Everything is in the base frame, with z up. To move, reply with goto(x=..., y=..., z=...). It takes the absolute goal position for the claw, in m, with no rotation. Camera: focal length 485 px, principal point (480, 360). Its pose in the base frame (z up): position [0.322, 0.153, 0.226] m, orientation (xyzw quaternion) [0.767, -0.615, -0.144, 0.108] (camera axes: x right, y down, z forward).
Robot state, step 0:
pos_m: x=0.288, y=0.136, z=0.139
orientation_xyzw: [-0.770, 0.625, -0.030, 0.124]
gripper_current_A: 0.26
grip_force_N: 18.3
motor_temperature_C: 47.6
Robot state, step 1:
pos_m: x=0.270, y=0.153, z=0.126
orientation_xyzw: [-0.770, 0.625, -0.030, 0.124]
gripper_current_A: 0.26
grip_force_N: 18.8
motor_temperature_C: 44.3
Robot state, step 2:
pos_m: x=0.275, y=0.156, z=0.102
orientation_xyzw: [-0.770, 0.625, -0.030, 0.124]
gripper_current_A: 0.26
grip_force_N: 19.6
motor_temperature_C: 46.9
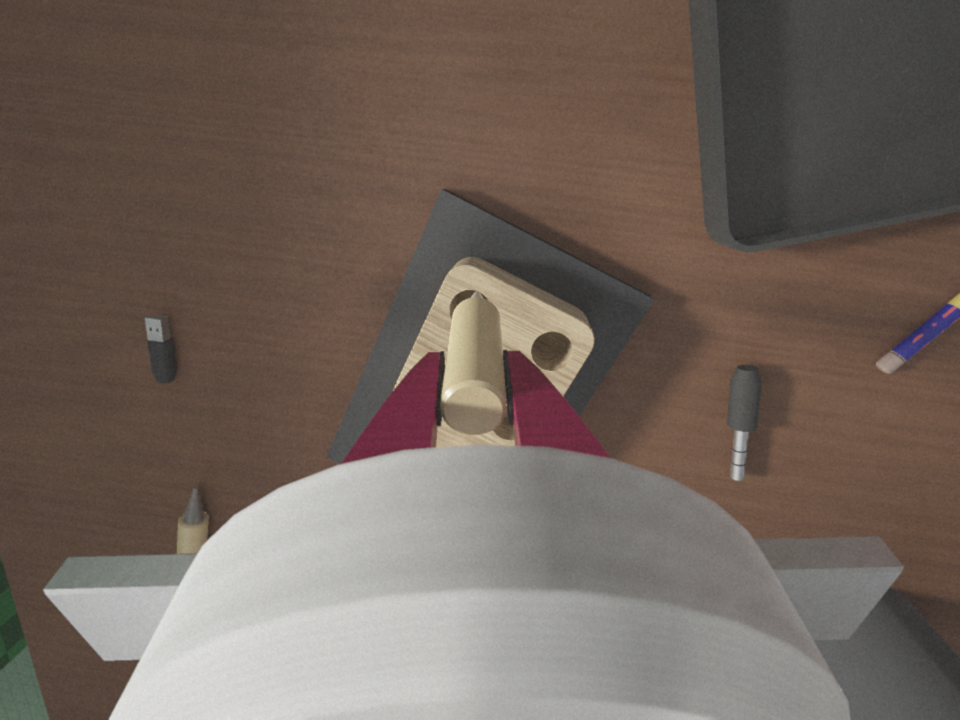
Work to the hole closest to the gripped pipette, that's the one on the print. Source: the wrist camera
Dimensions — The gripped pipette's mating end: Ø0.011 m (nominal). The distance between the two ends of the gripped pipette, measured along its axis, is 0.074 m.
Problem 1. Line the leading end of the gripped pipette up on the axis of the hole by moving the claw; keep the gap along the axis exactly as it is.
goto(x=0.263, y=0.158, z=0.102)

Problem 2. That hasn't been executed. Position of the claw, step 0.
x=0.288, y=0.136, z=0.139

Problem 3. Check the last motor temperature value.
46.9 C
